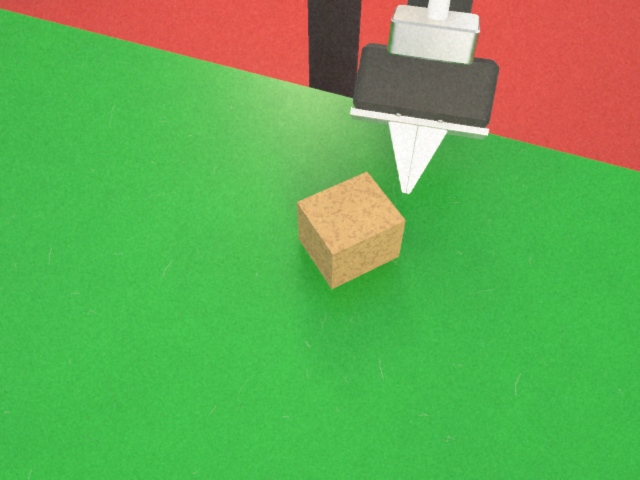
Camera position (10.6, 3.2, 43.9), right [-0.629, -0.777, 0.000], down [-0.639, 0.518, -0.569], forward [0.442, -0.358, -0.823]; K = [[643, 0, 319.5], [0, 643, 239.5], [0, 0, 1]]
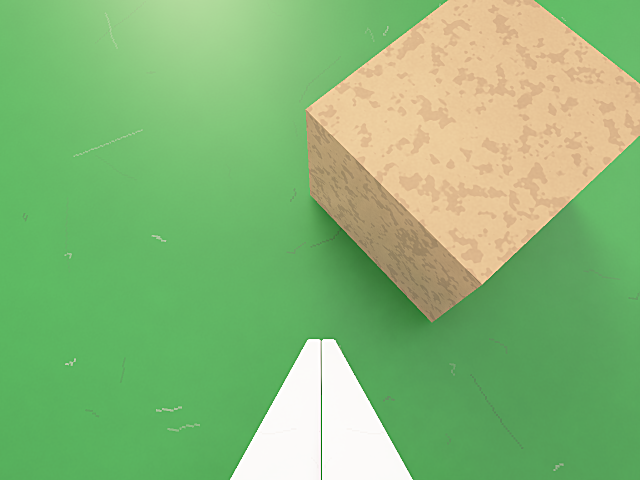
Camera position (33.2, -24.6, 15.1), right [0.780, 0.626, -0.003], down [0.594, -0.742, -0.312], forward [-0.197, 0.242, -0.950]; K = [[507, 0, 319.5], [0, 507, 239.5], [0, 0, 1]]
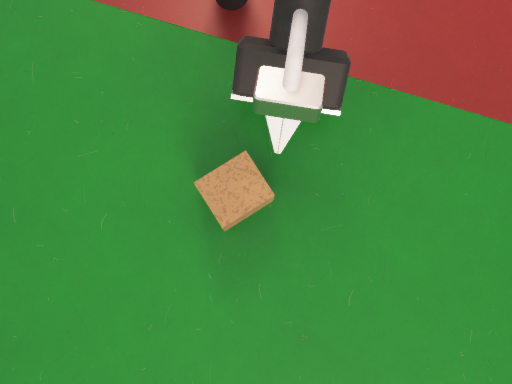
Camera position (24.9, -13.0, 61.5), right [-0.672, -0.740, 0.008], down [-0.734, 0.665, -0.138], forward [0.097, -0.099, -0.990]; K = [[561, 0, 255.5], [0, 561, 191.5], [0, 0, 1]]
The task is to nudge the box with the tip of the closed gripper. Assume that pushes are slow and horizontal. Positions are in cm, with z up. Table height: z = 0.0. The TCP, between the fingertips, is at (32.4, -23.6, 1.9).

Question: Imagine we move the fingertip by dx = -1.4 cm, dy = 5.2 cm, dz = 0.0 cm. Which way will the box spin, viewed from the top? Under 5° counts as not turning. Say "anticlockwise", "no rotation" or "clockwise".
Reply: clockwise

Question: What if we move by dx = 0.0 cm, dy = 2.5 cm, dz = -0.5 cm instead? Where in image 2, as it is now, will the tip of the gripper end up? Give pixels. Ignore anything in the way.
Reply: (376, 281)

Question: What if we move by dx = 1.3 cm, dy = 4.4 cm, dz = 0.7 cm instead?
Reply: (468, 243)

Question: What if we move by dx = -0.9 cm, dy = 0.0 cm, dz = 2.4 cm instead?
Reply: (287, 310)

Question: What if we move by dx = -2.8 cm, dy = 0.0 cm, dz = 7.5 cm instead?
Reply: (149, 148)
